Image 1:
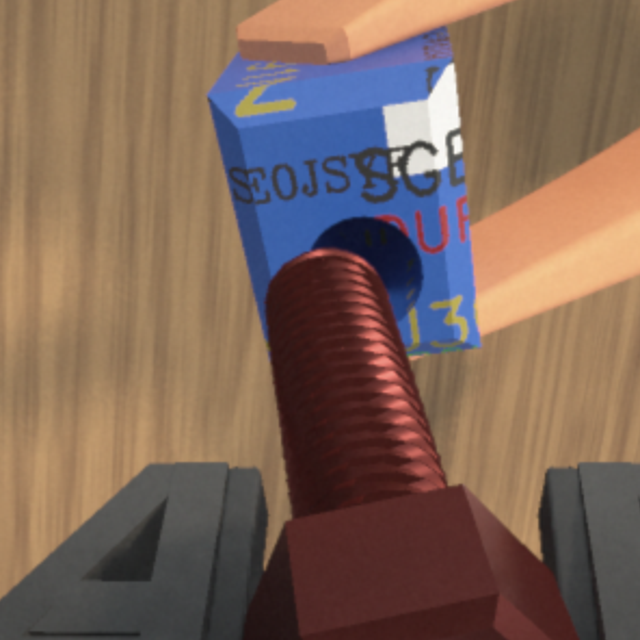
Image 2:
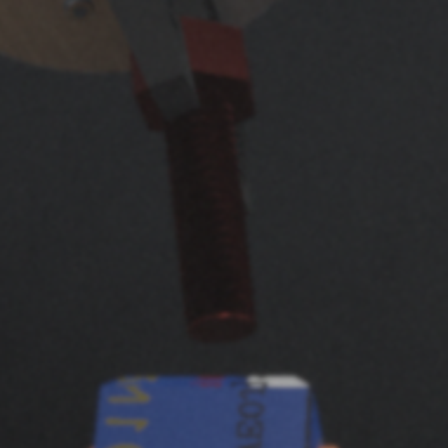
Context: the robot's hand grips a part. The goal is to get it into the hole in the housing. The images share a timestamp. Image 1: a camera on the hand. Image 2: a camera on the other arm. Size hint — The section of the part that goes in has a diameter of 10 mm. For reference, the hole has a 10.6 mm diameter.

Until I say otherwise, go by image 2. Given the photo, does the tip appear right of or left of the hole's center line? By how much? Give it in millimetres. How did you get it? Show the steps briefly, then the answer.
Tip at (222, 331), hole at (195, 402)
Gap along the axis ≈ 11.5 mm
Pushed straight in, it lands at (216, 410)
Its miss has a component of 22.1 px right
Scale that way ≈ 7.73 px/mm
Offset = 22.1 / 7.73 = 2.9 mm
So: right, 2.9 mm
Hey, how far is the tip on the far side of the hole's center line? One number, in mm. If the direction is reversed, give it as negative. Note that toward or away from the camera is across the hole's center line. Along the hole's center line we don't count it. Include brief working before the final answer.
Image 2: tip at (222, 331), hole at (195, 402)
Image 1: tip at (325, 304), hole at (364, 276)
Let g be the gap along the axis, d the offset away from image 2's camera, and s the offset to the right in image 2
s ≈ 2.9 mm
In image 2 it looks 9.8 mm out along the axis: 0.91 g - 0.41 d = 9.8
In image 1 it looks -2.9 mm across the axis (right is positive): -0.9 d - 0.44 s = -2.9
Solving: g = 11.6 mm, d = 1.8 mm
So: 1.8
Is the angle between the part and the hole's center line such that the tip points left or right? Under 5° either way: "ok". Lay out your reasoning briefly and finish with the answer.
Tip at (222, 331)
30 mm back along its center line: (199, 126)
If it were straight, that would be at (236, 143)
The difference has a component of 38.1 px left
At about 7.17 px/mm, that's 38.1 / 7.17 = 5.3 mm
Its tail end leans asin(5.3 / 30) = 10° that way, so its tip points right
So: right
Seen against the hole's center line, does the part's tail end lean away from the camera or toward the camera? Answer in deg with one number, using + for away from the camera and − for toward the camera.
-7
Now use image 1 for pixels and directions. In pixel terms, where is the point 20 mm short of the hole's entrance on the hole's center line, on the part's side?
(355, 376)
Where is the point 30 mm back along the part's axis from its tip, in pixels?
(385, 566)
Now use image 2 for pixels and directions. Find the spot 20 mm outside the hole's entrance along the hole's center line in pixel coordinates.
(205, 266)
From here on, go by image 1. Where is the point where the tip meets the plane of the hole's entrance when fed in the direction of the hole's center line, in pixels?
(333, 253)
